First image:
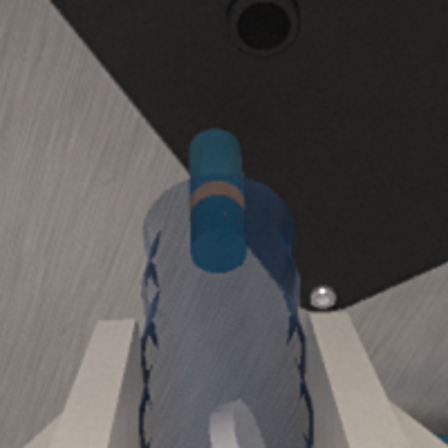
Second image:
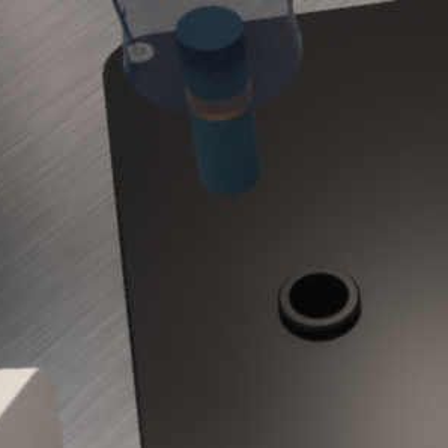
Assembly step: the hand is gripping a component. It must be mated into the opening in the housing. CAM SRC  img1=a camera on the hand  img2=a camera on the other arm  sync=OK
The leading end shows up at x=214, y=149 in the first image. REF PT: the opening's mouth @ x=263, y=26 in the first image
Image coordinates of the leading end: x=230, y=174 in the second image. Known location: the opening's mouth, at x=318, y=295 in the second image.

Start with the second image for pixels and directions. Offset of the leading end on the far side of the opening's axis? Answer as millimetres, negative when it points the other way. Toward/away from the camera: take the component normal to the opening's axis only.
-0.4
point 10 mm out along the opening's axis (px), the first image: x=267, y=67
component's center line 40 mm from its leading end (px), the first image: x=224, y=386
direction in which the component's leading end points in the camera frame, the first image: [-0.03, -0.72, 0.70]
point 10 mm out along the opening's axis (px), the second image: x=314, y=238
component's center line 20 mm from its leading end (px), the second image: x=208, y=22
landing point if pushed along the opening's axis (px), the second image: x=249, y=305
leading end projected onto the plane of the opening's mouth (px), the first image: x=211, y=55
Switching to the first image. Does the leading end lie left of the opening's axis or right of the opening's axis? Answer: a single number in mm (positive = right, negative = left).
-7.3
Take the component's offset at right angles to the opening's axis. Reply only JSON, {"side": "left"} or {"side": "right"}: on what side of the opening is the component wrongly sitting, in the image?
{"side": "left"}
